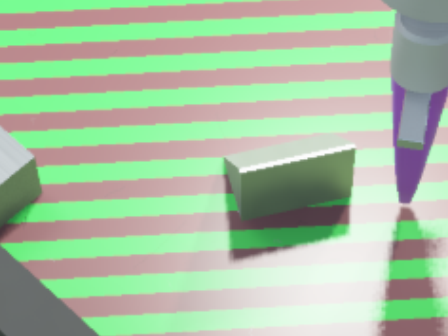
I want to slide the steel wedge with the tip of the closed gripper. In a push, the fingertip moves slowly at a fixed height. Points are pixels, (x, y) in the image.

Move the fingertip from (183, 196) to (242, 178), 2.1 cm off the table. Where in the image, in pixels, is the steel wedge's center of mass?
(290, 169)

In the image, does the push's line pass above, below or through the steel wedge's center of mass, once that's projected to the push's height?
Through it

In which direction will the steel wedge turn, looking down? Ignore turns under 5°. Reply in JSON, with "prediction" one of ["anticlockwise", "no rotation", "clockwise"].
{"prediction": "no rotation"}
